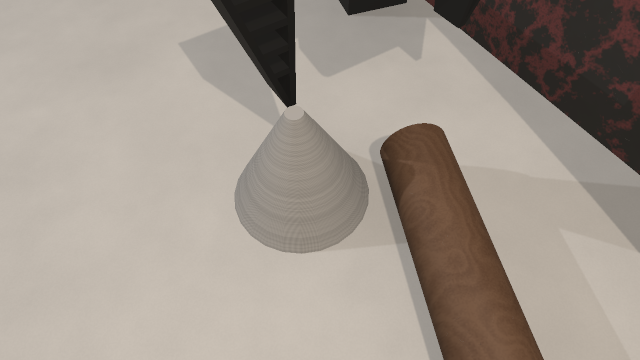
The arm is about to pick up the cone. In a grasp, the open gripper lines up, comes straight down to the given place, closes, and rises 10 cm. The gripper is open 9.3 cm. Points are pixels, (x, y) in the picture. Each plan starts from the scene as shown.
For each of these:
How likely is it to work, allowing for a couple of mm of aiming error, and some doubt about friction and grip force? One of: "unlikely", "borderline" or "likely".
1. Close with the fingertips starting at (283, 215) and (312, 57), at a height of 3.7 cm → borderline
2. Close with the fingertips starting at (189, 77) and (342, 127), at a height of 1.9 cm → unlikely
